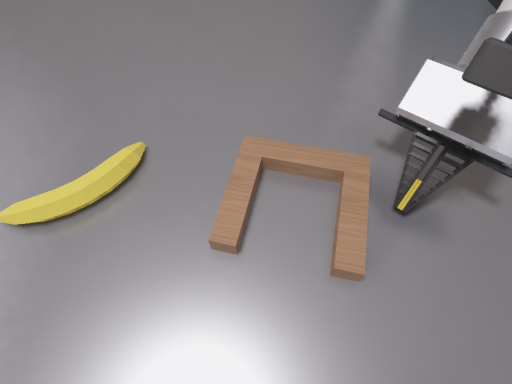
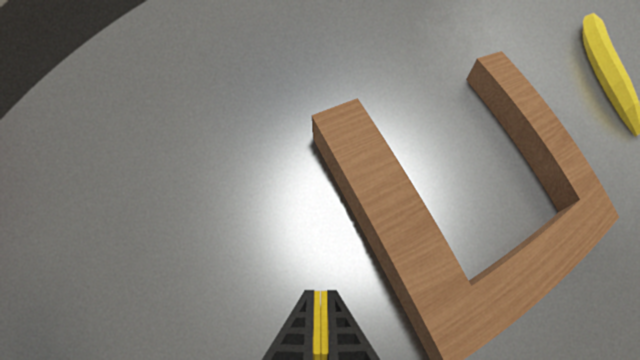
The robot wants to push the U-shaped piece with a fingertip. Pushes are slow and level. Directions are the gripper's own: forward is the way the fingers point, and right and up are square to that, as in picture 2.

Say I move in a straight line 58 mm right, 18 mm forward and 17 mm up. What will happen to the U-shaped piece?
It slides along with almost no turn.

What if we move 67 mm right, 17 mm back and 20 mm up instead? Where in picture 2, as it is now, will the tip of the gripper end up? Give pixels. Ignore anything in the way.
(502, 275)

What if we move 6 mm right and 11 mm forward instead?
(335, 278)

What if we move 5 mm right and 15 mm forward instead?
(331, 272)
